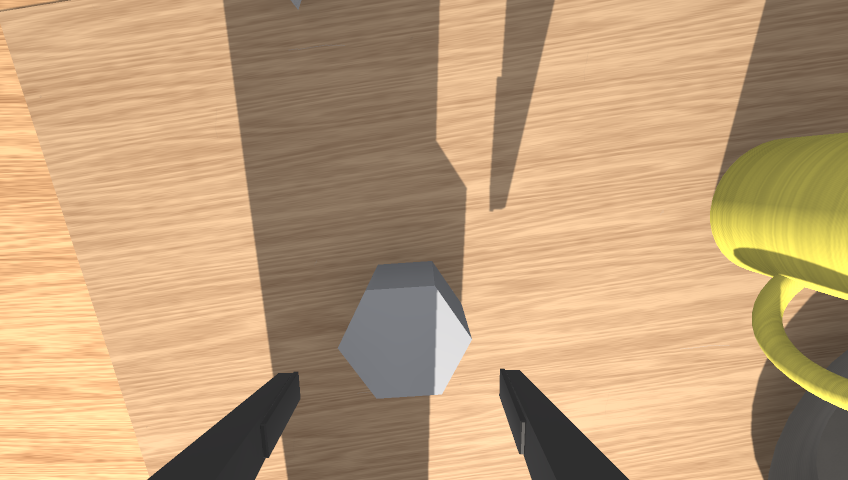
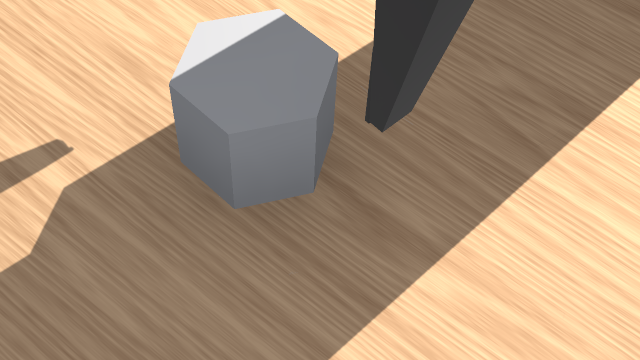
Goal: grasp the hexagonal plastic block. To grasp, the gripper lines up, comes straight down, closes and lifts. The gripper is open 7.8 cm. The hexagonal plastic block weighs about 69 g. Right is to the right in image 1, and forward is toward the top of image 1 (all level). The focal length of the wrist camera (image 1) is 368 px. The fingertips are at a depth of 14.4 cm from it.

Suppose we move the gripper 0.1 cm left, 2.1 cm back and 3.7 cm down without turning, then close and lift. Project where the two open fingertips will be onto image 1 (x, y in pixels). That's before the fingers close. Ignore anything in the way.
(325, 381) and (481, 379)

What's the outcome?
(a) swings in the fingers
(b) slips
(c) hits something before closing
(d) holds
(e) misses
e

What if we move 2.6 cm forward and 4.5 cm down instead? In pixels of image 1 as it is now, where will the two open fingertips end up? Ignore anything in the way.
(326, 285) and (482, 283)

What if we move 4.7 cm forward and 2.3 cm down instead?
(310, 254) and (492, 252)

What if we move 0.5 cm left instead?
(286, 384) and (486, 382)

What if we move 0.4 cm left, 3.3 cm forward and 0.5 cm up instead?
(279, 308) and (495, 305)
